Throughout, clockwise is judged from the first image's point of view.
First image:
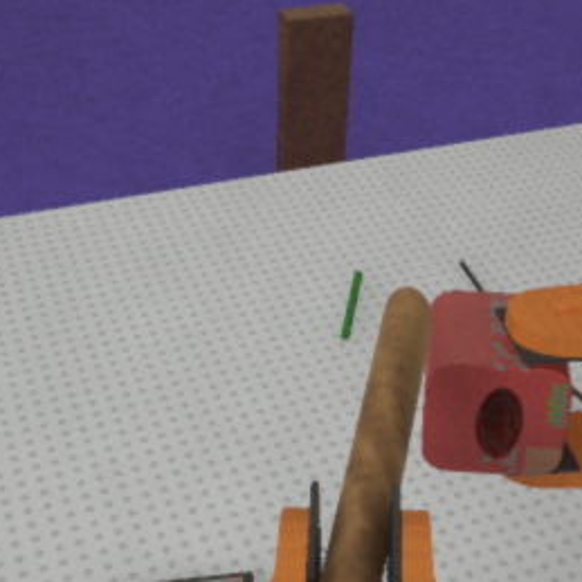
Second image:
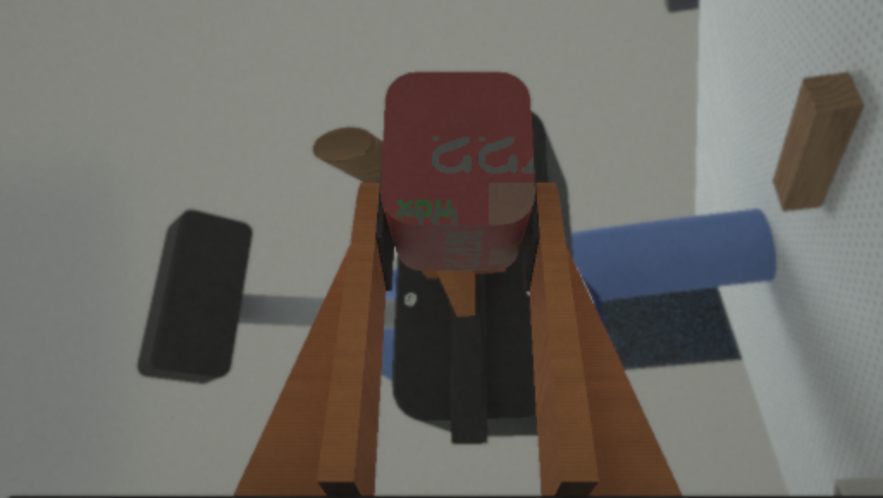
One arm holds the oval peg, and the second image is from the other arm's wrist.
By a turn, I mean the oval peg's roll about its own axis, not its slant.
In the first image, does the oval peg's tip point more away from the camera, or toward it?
Away
